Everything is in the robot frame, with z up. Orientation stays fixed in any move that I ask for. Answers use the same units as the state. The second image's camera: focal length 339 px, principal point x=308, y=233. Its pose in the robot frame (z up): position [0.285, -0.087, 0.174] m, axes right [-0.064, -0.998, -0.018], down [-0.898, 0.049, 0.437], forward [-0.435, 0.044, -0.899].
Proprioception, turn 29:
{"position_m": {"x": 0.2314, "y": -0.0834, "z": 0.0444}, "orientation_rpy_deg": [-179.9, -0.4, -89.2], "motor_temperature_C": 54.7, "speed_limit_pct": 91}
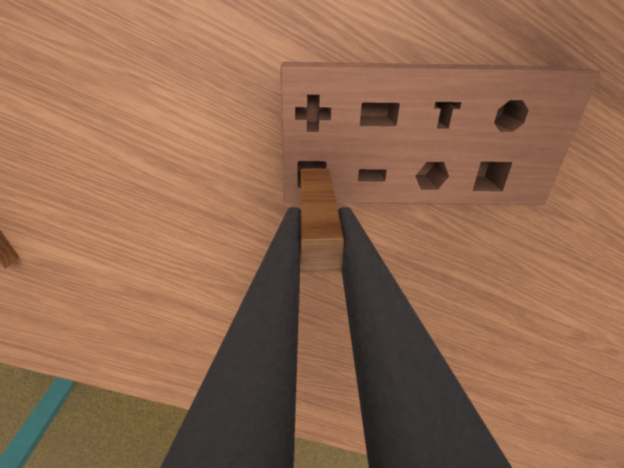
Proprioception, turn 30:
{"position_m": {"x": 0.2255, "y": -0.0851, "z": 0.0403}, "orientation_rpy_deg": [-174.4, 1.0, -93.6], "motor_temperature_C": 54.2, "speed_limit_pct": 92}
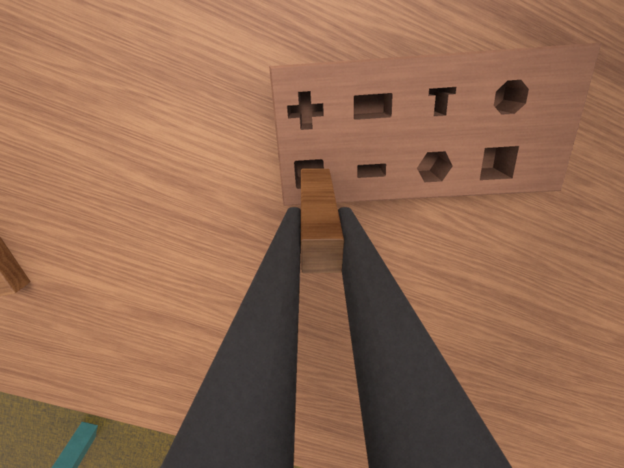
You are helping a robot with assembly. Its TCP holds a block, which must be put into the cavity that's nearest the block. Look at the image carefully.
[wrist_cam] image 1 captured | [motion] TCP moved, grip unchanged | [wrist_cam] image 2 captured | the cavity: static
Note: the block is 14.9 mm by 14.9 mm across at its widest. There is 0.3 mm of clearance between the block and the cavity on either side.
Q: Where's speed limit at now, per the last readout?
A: 92%

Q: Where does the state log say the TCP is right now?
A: {"x": 0.2255, "y": -0.0851, "z": 0.0403}

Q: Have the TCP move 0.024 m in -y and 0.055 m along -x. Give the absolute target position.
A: {"x": 0.1705, "y": -0.1091, "z": 0.0403}
